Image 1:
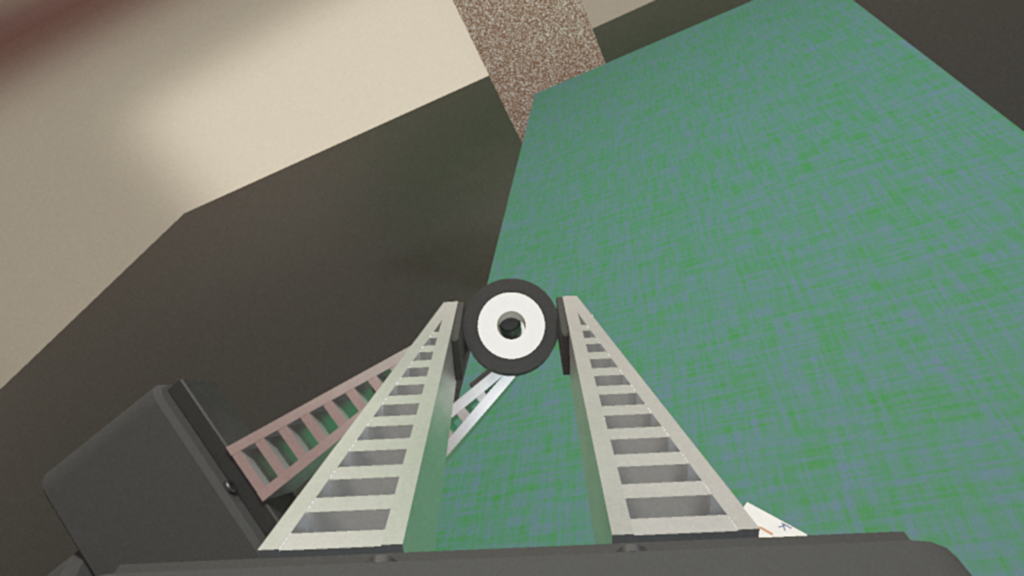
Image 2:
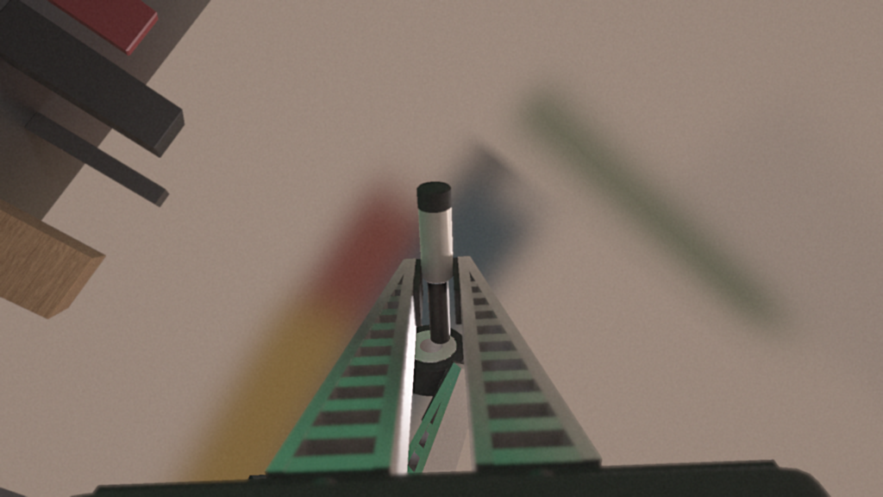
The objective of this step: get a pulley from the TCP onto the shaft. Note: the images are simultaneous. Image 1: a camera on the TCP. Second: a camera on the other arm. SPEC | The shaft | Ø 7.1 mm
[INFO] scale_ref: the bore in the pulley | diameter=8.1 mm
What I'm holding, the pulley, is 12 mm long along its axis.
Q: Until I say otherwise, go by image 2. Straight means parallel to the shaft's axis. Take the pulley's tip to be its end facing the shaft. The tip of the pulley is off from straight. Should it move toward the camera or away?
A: away
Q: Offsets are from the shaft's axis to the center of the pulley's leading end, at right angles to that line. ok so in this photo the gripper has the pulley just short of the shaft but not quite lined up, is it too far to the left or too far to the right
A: too far to the left
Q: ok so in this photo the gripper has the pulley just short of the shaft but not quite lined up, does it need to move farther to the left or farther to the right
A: farther to the right
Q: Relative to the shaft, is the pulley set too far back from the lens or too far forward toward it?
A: Too far forward toward the lens, 1.6 mm.
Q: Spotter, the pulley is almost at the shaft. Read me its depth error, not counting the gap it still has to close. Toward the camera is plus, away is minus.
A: +1.6 mm
